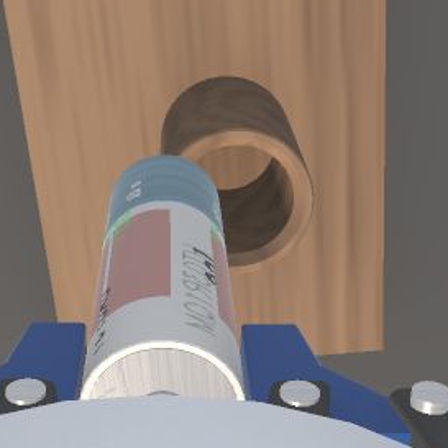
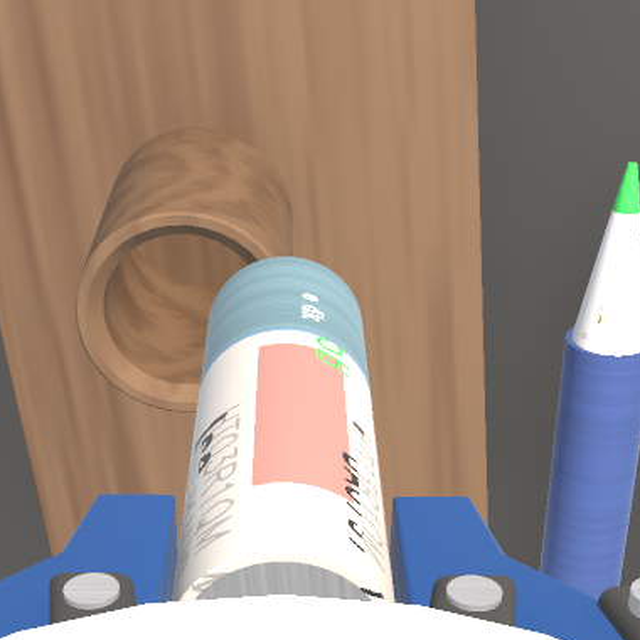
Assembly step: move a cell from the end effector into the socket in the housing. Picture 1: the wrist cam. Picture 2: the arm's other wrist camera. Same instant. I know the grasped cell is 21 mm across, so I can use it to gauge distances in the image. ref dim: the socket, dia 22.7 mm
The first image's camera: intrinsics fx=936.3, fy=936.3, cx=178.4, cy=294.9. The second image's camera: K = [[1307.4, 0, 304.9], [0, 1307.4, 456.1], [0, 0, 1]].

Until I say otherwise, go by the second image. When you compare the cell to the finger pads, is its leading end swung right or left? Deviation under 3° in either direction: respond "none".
none

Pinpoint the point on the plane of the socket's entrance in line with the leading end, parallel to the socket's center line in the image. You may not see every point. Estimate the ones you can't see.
(285, 320)

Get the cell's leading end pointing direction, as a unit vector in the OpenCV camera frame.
[-0.01, -0.50, 0.87]

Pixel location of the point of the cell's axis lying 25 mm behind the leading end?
(284, 414)

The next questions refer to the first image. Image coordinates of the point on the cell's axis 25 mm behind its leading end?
(164, 261)

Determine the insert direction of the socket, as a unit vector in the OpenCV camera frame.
[-0.01, -0.45, 0.89]

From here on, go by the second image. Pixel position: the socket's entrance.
(184, 317)

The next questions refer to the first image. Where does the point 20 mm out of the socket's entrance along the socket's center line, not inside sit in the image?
(244, 246)

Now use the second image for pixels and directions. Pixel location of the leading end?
(285, 328)

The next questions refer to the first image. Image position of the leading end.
(164, 206)

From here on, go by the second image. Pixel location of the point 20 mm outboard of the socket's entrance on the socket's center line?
(172, 382)

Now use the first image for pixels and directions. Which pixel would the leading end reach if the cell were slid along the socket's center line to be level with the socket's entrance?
(164, 201)

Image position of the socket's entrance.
(236, 204)

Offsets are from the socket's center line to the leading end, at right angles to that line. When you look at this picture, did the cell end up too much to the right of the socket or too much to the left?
left

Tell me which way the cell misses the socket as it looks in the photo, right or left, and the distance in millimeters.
Left, 13.9 millimeters

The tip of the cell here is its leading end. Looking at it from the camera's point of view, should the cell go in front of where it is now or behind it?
behind

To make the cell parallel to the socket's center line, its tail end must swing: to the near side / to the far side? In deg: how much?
0.0°
